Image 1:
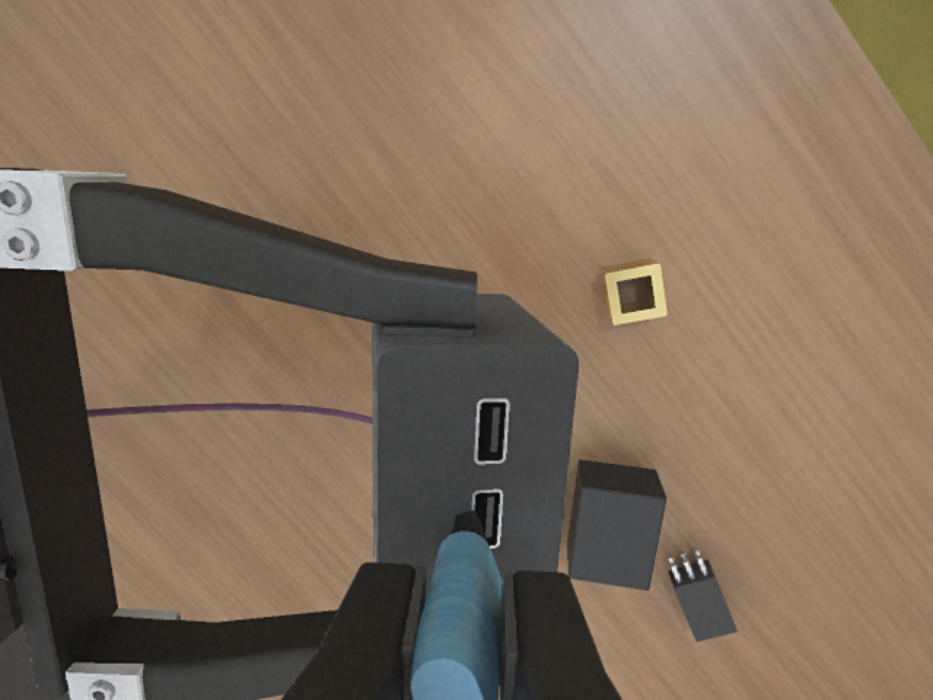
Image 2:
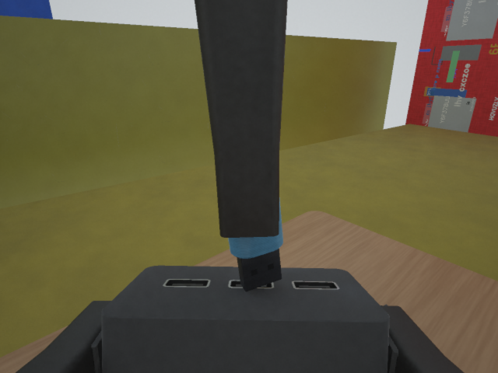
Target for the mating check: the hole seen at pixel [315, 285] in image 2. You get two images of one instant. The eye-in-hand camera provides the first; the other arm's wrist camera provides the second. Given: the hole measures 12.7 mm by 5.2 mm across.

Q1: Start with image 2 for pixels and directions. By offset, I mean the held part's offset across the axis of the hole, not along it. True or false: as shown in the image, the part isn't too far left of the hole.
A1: False
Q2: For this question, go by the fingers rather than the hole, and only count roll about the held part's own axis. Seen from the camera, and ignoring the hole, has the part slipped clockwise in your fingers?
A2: No
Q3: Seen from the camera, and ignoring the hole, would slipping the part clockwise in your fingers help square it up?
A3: Yes
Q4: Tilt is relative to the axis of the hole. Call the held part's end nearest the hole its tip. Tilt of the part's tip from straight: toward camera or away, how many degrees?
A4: Away, 16.1°
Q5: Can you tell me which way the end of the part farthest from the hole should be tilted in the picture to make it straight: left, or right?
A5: Right
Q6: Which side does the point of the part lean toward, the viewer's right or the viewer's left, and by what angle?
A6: The viewer's right, 5.3°
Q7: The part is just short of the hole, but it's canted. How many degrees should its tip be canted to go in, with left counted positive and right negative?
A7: +5.3°
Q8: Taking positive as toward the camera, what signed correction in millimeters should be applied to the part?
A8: -5 mm
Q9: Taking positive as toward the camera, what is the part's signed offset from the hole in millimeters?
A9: +5 mm
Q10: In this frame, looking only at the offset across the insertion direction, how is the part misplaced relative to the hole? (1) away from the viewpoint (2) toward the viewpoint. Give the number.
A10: 2
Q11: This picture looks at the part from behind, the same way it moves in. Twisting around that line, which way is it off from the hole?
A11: Counterclockwise.
